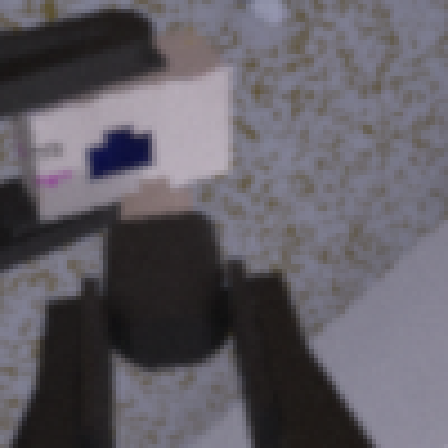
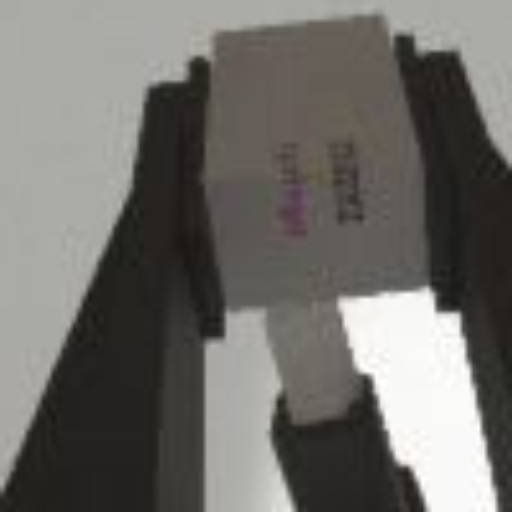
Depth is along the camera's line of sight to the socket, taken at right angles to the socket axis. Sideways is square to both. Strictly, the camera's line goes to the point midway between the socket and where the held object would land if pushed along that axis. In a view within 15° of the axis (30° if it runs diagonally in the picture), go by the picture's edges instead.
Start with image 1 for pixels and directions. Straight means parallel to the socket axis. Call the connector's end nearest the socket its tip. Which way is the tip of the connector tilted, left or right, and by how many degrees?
Right, 12 degrees
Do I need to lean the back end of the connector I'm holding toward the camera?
No.
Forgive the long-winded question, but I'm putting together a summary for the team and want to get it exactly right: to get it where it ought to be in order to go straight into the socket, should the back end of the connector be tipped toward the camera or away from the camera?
Away
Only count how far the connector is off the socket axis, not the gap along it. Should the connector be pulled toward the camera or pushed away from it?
pulled
